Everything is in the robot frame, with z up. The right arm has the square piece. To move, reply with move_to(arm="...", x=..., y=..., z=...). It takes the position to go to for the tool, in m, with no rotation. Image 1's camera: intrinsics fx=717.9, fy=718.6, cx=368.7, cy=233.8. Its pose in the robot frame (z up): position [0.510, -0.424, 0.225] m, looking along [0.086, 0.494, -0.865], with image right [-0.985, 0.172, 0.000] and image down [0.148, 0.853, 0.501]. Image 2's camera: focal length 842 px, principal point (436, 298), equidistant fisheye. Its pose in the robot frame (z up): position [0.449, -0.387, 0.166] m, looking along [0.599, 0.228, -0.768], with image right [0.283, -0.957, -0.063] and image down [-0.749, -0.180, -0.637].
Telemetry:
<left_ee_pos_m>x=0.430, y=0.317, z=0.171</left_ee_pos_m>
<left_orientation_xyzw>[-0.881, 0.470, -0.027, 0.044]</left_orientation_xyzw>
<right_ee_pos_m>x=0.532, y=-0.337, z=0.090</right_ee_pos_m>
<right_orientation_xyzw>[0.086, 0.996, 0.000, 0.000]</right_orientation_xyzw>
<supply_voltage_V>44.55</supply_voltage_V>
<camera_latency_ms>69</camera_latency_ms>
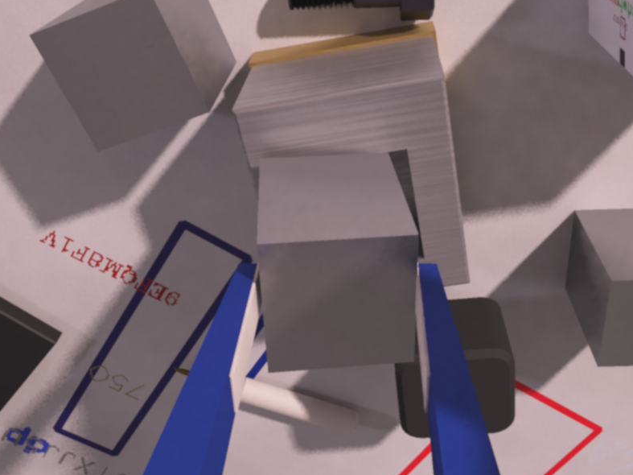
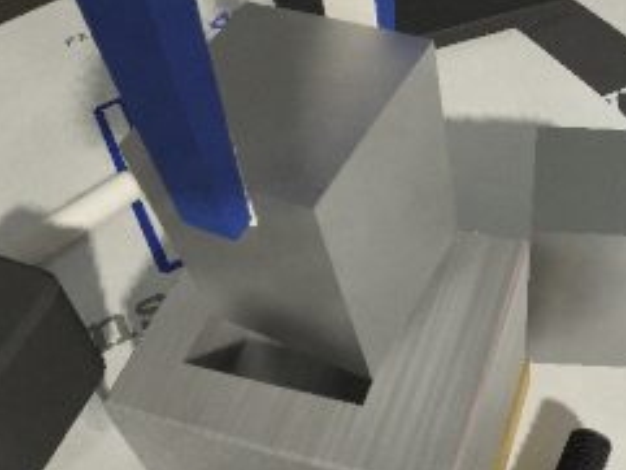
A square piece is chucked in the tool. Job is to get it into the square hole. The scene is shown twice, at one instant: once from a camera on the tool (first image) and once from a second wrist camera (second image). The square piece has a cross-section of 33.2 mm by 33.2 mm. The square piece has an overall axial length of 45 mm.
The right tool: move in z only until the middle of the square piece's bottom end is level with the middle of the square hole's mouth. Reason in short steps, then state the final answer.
Now at x=0.532, y=-0.337, z=0.090
Move by x=0.000, y=0.000, z=-0.002
x: 0.532 + 0.000 = 0.532
y: -0.337 + 0.000 = -0.337
z: 0.090 - 0.002 = 0.088
Answer: move_to(arm="right", x=0.532, y=-0.337, z=0.088)
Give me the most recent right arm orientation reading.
[0.086, 0.996, 0.000, 0.000]
